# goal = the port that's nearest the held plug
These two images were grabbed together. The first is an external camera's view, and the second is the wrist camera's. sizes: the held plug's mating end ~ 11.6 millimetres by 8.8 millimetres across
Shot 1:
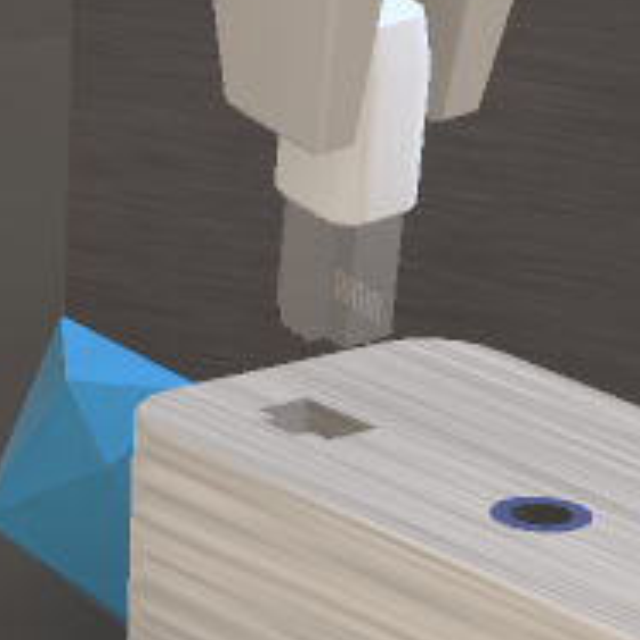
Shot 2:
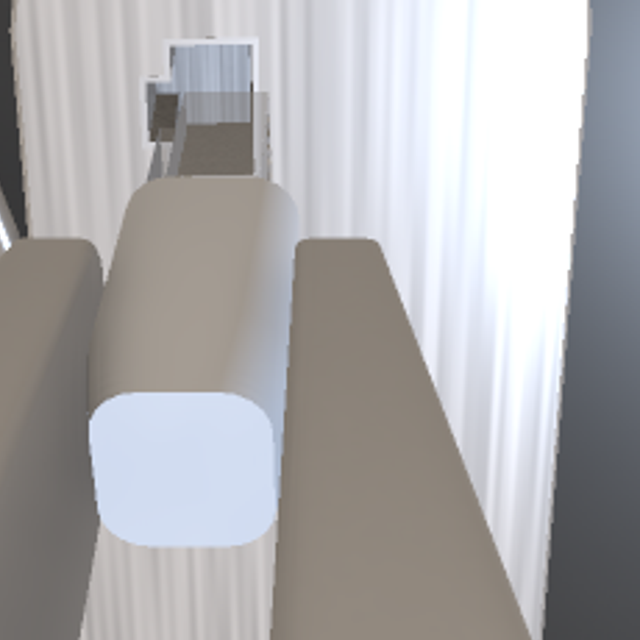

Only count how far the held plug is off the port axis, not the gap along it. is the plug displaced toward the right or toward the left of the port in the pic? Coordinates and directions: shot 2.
toward the right
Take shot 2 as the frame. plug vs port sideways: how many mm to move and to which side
1.5 mm, left
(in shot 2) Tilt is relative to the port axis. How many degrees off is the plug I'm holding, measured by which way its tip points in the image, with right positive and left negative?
4°
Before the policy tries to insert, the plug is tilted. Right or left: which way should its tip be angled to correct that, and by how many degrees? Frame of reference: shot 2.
Left, 4 degrees
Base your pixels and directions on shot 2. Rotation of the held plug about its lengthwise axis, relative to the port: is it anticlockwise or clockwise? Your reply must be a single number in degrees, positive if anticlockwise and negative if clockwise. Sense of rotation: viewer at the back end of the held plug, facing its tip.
1
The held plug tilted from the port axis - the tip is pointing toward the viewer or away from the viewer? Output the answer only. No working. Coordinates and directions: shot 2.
toward
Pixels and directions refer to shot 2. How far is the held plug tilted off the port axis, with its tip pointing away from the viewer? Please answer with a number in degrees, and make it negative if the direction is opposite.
-9
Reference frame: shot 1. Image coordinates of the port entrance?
(317, 418)
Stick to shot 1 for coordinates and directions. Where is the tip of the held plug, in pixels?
(333, 321)
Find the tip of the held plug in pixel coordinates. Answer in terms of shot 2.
(229, 154)
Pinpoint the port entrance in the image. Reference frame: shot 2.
(212, 111)
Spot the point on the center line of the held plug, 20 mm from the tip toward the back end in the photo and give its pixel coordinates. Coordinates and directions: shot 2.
(209, 295)
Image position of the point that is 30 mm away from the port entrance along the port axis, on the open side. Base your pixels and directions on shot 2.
(209, 247)
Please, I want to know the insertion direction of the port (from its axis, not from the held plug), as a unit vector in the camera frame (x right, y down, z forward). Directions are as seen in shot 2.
[-0.08, -0.37, 0.93]
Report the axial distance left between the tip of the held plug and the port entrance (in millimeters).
11.0
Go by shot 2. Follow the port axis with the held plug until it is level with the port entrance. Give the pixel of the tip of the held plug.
(229, 112)
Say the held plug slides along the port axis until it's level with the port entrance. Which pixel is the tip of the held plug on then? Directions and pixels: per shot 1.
(328, 417)
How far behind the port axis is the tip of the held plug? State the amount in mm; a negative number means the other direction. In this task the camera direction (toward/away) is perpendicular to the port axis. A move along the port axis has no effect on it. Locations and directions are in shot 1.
0.8
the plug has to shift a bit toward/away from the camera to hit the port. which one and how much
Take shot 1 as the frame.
toward, 0.8 mm
